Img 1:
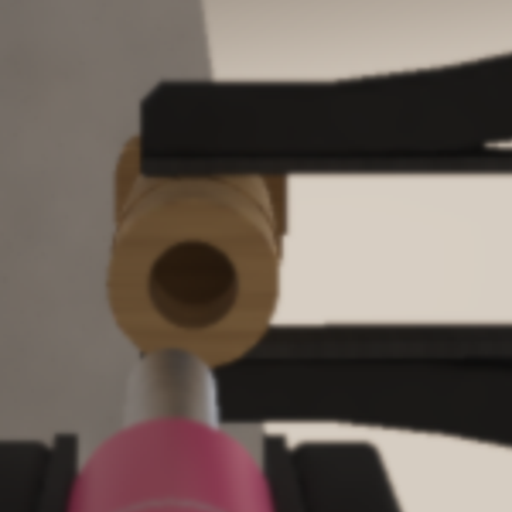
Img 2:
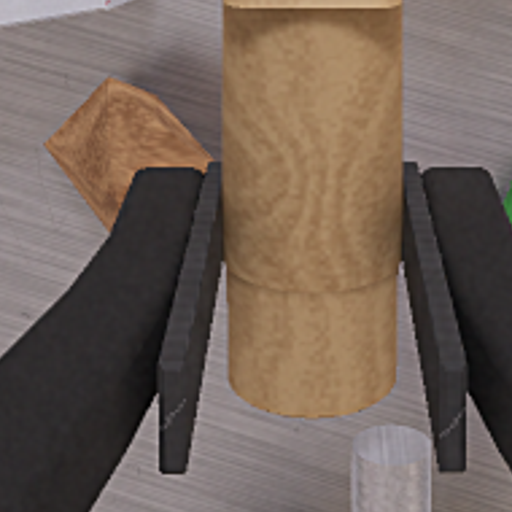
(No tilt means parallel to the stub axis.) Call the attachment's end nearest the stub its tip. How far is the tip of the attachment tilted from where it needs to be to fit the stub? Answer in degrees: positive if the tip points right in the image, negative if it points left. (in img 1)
-2°
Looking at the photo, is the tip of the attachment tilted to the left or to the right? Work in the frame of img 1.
To the left.
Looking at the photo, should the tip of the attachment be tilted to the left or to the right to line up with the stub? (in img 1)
To the right.
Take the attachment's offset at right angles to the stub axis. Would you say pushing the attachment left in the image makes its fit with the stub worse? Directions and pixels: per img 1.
No
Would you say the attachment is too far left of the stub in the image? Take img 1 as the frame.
No
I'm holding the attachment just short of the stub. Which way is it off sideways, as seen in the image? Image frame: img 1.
Right.
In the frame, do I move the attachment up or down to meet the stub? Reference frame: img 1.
down
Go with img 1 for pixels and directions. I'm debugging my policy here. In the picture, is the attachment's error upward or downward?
Upward
